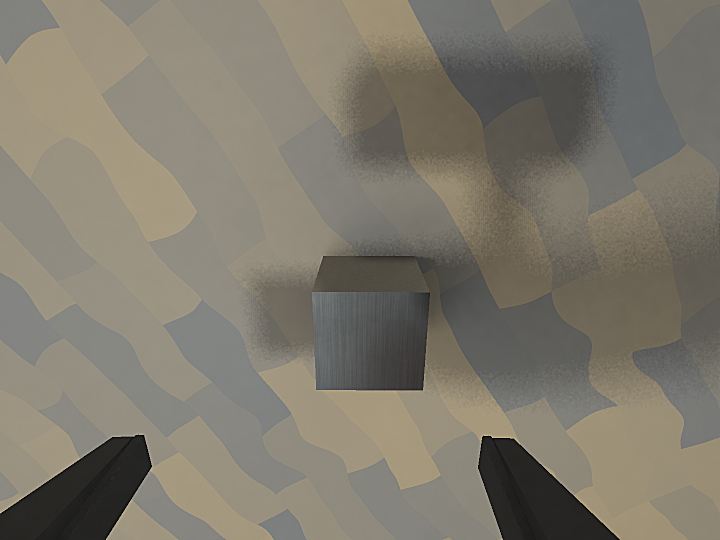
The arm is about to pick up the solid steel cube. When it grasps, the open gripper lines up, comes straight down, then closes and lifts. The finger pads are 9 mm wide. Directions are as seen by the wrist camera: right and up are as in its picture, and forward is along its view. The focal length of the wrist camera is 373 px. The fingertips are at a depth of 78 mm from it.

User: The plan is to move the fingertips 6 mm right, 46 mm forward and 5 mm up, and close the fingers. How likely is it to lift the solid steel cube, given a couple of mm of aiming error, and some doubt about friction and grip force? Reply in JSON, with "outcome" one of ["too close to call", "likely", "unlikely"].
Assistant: {"outcome": "likely"}

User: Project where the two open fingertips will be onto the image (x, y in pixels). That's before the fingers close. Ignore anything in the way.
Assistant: (244, 368) and (452, 369)

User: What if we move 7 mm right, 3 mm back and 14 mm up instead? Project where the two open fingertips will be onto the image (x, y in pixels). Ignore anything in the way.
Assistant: (177, 386) and (521, 387)

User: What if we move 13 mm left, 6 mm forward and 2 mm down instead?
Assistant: (108, 443) and (413, 444)
